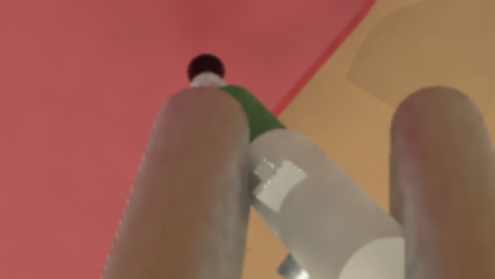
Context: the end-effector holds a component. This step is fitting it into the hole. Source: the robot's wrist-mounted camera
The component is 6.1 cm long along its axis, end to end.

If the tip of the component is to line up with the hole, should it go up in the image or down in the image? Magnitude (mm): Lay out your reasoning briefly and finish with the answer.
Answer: Leading end at [206, 89], hole at [206, 72]
Gap along the axis ≈ 8.4 mm
Pushed straight in, it lands at [206, 71]
Its miss has a component of 0.8 px up in the image
Scale that way ≈ 8.32 px/mm
Offset = 0.8 / 8.32 = 0.1 mm
Answer: down, 0.1 mm
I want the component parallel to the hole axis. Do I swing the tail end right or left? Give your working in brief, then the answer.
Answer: Leading end at [206, 89]
50 mm back along its center line: [343, 239]
If it were straight, that would be at [209, 250]
The difference has a component of 135.2 px right
At about 12.19 px/mm, that's 135.2 / 12.19 = 11.1 mm
Its tail end leans asin(11.1 / 50) = 13° that way, so its leading end points left
Answer: left
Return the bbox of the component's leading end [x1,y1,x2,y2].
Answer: [188, 72, 224, 107]
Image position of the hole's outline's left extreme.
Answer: [187, 72]
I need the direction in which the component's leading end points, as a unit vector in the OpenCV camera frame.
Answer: [-0.29, -0.22, 0.93]
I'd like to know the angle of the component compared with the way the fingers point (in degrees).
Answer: 17°
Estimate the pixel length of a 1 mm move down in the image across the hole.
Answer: 8.3
